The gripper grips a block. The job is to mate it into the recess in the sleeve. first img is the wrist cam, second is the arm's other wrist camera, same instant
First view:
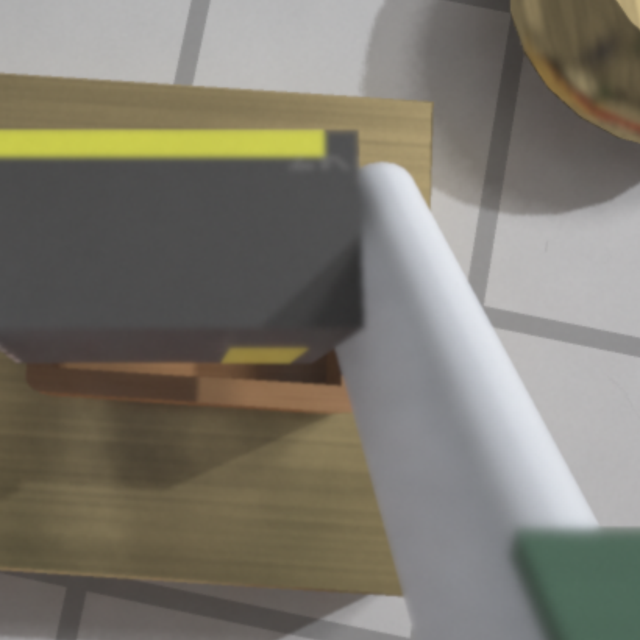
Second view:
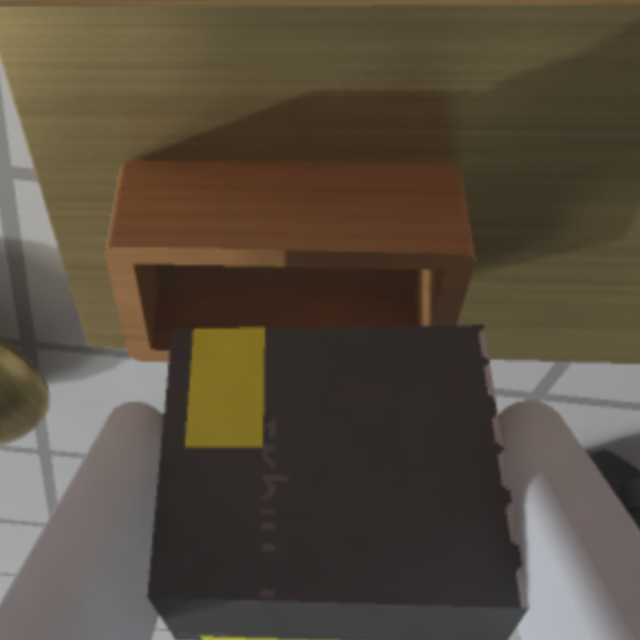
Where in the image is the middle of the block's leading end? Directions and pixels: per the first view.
(164, 287)
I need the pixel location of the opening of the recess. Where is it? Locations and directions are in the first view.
(201, 298)
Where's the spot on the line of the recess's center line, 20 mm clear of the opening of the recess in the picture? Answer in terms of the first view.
(211, 274)
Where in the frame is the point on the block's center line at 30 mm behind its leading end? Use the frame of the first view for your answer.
(167, 229)
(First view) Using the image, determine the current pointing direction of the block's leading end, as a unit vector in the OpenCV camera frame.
[0.00, 0.17, 0.98]
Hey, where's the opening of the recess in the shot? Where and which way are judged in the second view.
(285, 313)
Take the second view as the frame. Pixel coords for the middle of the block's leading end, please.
(325, 365)
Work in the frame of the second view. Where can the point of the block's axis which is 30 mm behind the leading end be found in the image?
(332, 617)
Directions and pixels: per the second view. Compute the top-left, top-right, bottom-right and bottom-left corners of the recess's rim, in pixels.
(132, 263), (445, 270), (421, 358), (150, 350)
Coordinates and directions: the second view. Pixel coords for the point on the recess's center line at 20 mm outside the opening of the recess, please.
(283, 454)
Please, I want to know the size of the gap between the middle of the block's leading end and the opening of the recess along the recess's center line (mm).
7.7 mm
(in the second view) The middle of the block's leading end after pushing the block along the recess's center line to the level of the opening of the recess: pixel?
(323, 314)
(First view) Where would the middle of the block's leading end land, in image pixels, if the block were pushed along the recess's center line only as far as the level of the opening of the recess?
(163, 295)
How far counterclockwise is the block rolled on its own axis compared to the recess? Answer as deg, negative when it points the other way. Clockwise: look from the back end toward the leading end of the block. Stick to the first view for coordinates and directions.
4
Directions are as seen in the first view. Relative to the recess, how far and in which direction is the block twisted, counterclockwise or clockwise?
It's twisted 4° counterclockwise.
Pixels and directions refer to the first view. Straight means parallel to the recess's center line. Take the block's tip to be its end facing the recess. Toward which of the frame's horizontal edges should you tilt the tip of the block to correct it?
Toward the top edge
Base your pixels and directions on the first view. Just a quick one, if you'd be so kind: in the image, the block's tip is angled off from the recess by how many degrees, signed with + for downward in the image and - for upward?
+2°
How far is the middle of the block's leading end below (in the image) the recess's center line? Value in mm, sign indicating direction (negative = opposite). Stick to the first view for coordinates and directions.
-0.4
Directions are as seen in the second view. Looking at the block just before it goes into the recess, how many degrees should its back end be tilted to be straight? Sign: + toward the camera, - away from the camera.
+2°
